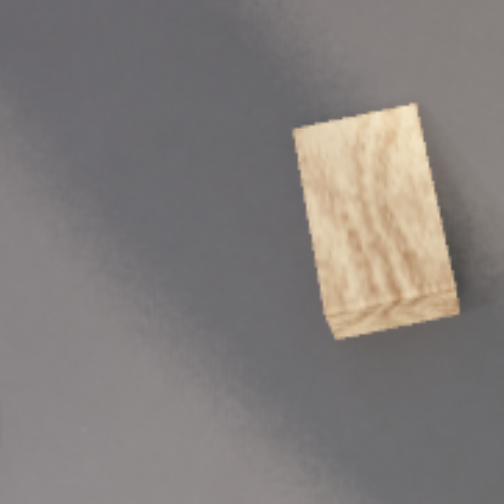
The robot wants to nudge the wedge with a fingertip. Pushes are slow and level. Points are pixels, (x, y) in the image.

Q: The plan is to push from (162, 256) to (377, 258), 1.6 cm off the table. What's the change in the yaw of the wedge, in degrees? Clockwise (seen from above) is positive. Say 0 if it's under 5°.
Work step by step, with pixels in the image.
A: In the image, it goes mostly right.
The center of mass is at (379, 240). Projected to the push's height, it's at (377, 234).
The push's line passes below the center of mass.
Pushing right, below the center of mass, turns it counterclockwise.
Answer: -30
